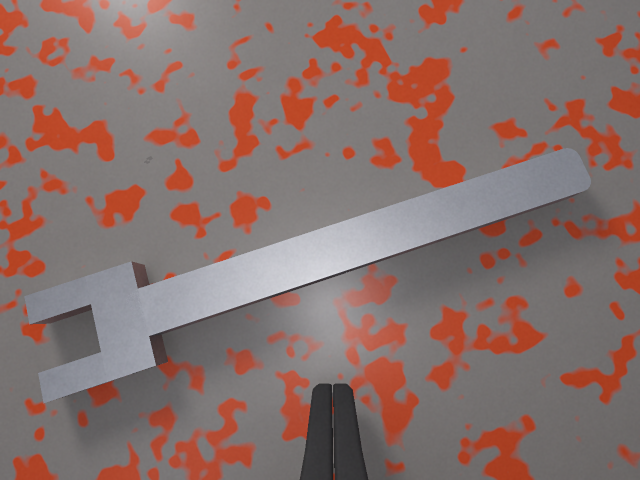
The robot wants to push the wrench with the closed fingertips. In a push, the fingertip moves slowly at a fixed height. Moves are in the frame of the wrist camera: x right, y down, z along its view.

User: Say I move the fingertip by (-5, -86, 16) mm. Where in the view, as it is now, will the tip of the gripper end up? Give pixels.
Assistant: (314, 86)

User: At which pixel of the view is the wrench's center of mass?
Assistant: (291, 265)

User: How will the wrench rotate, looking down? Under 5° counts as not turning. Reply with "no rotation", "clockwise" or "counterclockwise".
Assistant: counterclockwise
